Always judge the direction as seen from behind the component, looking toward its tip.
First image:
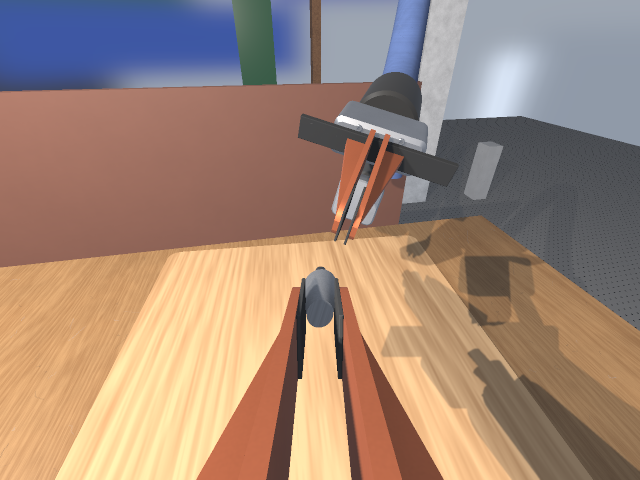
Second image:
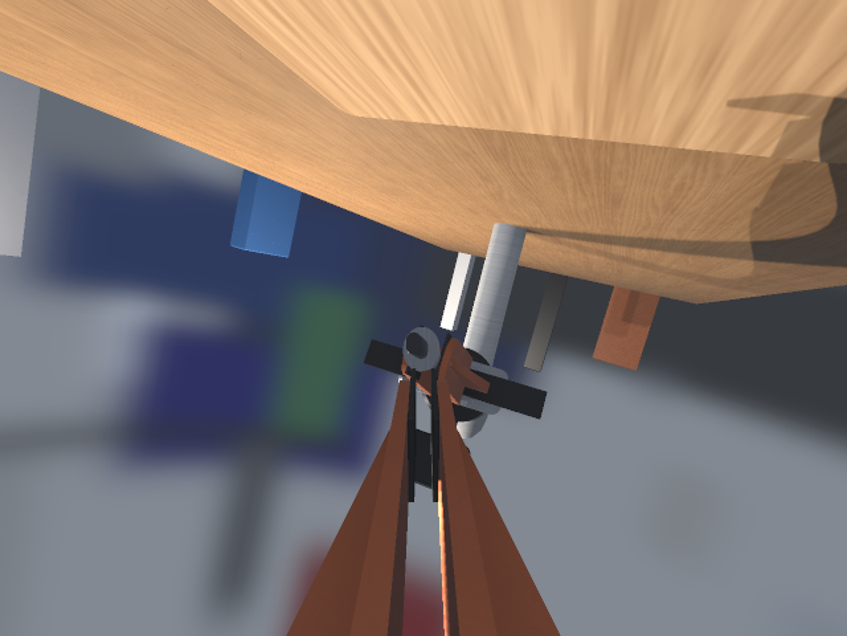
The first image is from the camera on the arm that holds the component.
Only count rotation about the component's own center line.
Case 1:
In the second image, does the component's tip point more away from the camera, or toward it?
Toward
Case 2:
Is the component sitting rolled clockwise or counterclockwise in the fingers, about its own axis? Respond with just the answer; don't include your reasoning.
Clockwise
